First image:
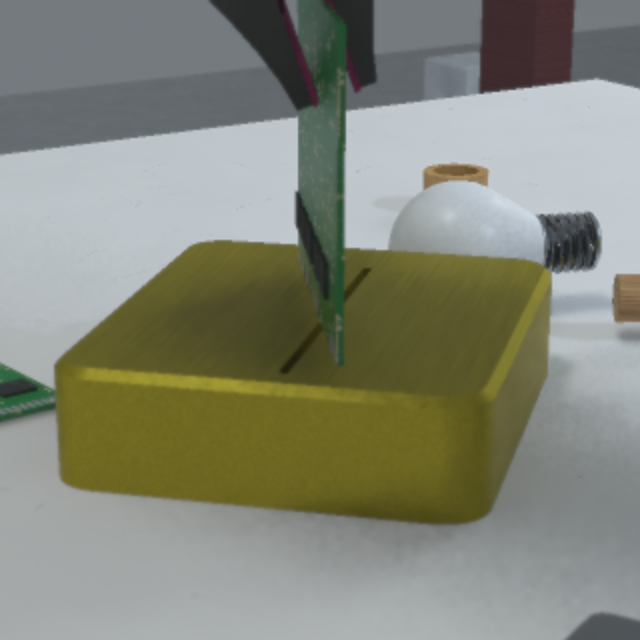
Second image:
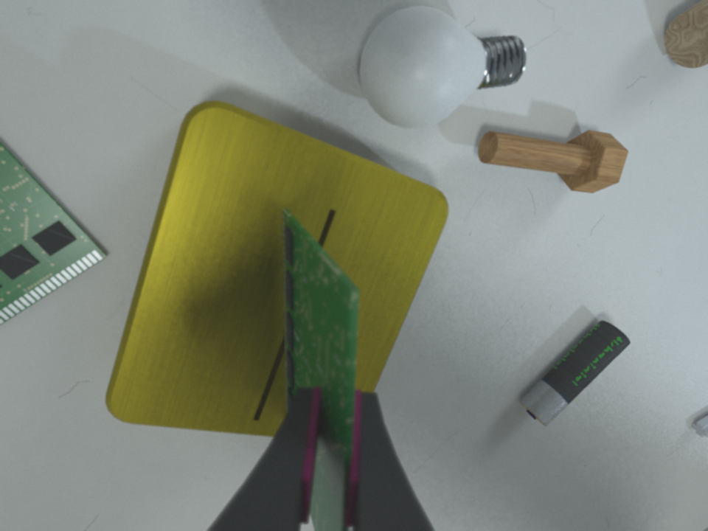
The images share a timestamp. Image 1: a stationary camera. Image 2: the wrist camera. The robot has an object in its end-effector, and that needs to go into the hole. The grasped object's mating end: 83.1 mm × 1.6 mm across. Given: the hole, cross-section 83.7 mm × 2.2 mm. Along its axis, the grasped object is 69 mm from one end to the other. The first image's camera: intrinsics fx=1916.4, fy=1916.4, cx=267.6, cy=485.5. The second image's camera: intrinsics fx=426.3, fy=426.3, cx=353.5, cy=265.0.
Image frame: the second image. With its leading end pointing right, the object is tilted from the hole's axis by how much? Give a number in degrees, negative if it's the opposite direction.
0
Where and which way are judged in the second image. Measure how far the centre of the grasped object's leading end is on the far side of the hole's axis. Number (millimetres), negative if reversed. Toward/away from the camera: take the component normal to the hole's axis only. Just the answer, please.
0.0
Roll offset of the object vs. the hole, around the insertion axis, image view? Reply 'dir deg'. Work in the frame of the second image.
ccw 20
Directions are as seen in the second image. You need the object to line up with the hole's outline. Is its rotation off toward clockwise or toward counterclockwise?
It's off toward counterclockwise.
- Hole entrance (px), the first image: [329, 316]
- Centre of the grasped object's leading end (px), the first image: [318, 308]
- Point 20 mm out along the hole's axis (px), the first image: [329, 230]
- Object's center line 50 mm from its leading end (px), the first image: [319, 87]
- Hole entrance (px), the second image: [292, 320]
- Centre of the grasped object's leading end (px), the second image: [286, 326]
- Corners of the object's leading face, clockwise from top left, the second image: [282, 214], [287, 214], [290, 420], [286, 421]
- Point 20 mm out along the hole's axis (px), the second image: [304, 348]
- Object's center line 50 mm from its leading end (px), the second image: [323, 418]
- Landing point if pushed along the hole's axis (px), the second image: [285, 323]
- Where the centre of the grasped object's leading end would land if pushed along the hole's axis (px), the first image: [318, 317]
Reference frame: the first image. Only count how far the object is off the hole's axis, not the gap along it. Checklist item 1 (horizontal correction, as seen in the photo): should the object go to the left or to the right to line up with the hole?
Right
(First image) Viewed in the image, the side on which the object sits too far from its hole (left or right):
Left
